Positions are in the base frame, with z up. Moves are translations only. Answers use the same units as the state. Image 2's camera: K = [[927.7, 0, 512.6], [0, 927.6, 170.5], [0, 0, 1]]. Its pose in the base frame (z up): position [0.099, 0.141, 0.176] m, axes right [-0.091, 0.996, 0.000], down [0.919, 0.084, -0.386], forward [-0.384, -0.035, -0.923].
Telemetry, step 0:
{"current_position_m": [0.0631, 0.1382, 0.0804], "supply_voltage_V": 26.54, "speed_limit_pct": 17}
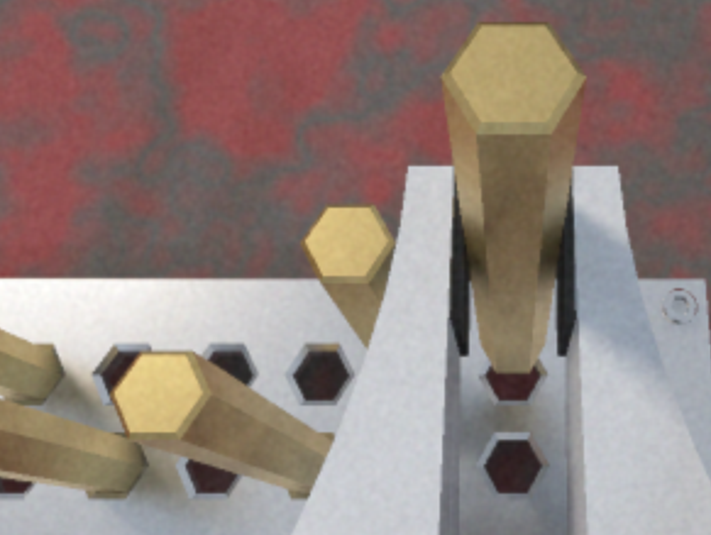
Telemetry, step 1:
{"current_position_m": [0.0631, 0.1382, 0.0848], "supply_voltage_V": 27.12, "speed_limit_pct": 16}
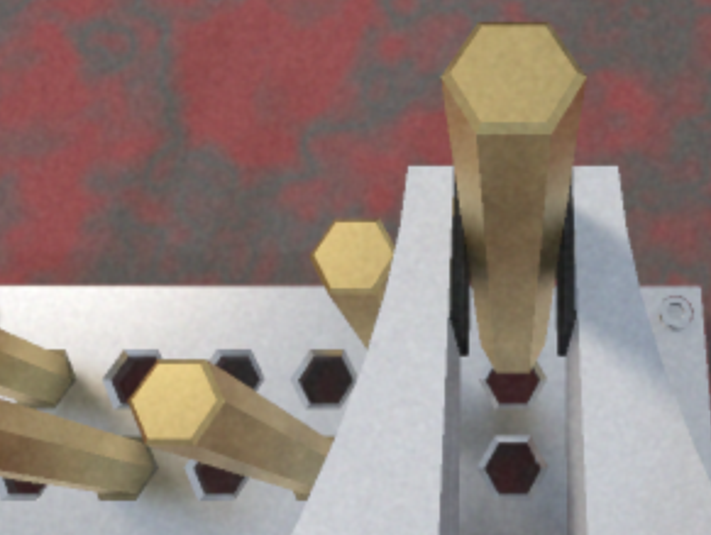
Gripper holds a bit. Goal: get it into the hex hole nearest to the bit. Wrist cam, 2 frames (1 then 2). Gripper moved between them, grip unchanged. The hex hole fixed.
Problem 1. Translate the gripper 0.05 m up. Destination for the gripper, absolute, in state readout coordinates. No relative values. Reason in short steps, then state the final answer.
Now at [0.0631, 0.1382, 0.0848]
Move by [0.0000, 0.0000, 0.0500]
x: 0.0631 + 0.0000 = 0.0631
y: 0.1382 + 0.0000 = 0.1382
z: 0.0848 + 0.0500 = 0.1348
Answer: [0.0631, 0.1382, 0.1348]
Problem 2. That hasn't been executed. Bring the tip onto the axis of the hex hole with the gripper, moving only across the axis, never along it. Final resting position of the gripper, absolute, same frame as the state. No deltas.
[0.0631, 0.1382, 0.0848]
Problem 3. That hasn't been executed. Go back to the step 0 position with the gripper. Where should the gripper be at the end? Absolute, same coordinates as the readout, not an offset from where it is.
[0.0631, 0.1382, 0.0804]
